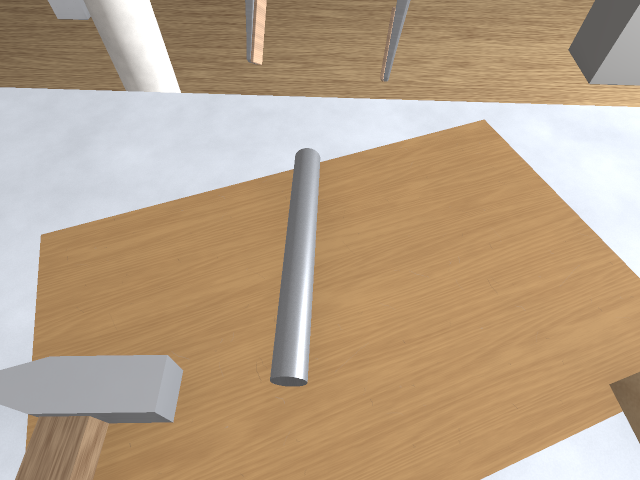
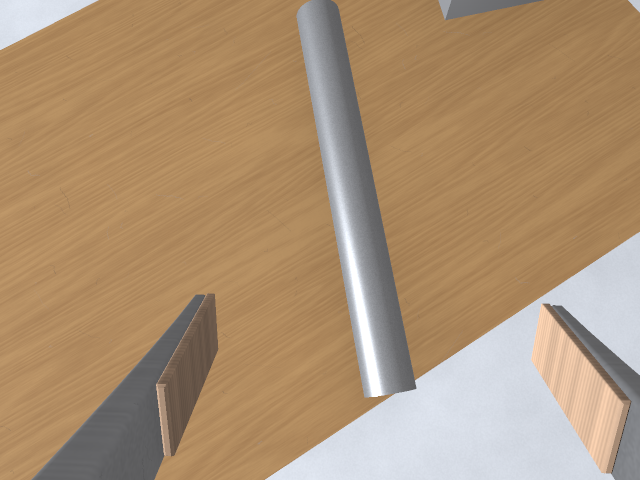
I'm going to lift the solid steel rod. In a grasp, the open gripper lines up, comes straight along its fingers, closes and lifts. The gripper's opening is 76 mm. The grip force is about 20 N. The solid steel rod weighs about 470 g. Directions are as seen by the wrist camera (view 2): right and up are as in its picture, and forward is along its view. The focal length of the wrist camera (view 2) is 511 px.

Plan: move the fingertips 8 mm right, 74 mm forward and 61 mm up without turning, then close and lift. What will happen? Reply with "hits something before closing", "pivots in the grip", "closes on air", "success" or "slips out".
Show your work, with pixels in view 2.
Open fingertips: (276, 133) and (475, 137)
Their height above the table: 42 mm
Way in: clear.
Between the pads: nothing. They close 21 mm short of it.
Answer: closes on air
